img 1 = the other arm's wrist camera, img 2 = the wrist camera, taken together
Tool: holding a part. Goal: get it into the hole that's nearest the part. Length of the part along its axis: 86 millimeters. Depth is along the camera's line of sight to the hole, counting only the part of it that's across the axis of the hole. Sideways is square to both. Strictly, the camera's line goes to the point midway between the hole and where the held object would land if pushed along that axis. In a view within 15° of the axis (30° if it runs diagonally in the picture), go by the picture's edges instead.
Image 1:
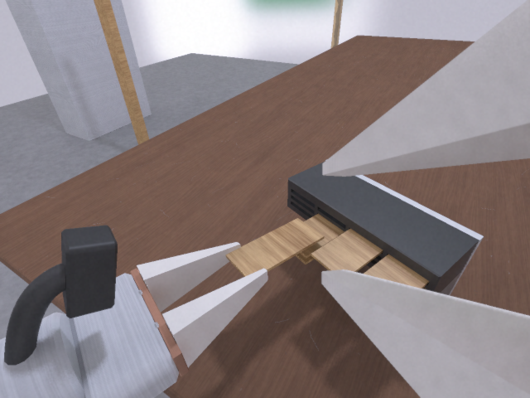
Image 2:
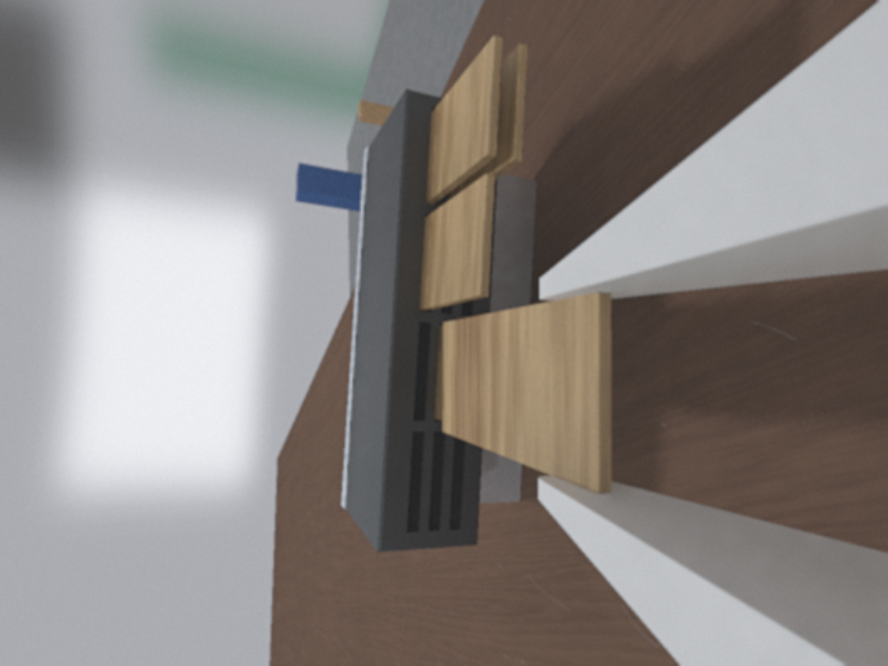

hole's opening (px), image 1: x=331, y=217
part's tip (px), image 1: x=310, y=227
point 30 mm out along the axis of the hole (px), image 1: x=309, y=229
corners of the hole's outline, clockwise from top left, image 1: x=317, y=206, x=346, y=225, x=345, y=229, x=317, y=210
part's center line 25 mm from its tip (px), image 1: x=291, y=238
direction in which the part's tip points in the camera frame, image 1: [0.80, -0.35, 0.49]
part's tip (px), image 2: x=447, y=376
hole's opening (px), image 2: x=422, y=371
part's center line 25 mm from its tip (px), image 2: x=475, y=379
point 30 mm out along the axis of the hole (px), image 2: x=451, y=374
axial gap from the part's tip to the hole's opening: 27.8 mm
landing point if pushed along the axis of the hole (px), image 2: x=420, y=374
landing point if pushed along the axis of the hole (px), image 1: x=330, y=216
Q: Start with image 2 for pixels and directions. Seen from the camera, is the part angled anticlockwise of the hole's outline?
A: Yes
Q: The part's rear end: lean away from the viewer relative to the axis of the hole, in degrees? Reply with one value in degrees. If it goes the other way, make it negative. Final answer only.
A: -2
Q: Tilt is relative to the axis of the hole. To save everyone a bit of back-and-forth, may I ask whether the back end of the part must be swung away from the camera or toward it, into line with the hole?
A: Away
